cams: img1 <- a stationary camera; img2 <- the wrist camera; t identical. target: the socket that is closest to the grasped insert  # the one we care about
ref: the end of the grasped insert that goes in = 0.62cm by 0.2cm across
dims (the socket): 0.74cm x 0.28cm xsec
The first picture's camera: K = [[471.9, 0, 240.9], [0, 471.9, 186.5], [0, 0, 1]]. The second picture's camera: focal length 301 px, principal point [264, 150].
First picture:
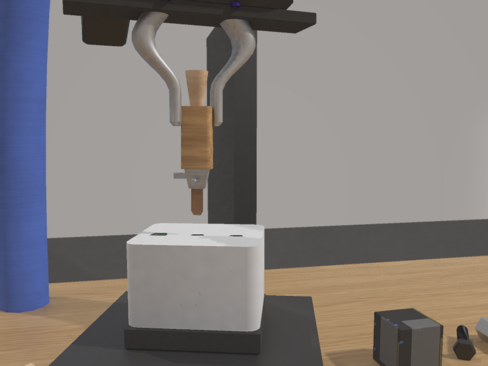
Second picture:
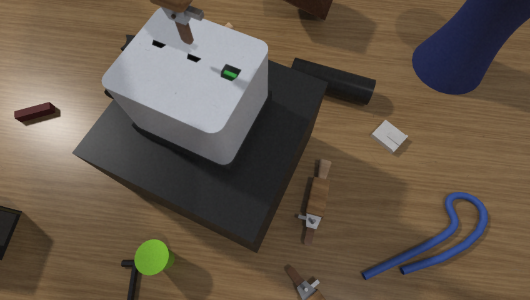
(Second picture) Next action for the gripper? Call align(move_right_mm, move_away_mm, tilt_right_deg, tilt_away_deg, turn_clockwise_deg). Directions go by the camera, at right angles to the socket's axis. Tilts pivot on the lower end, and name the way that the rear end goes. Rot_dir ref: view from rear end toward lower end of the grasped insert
align(0.1, -0.1, 0, 0, 0)
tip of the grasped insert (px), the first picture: [197, 214]
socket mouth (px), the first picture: [197, 234]
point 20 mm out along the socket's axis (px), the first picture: [197, 197]
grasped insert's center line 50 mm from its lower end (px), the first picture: [196, 118]
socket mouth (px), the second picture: [193, 58]
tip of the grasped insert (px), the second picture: [187, 42]
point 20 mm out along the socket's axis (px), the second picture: [182, 27]
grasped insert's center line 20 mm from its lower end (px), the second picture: [175, 7]
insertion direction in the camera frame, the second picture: [0.00, 0.38, 0.92]
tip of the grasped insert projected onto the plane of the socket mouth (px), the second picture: [193, 58]
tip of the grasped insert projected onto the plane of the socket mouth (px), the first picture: [197, 234]
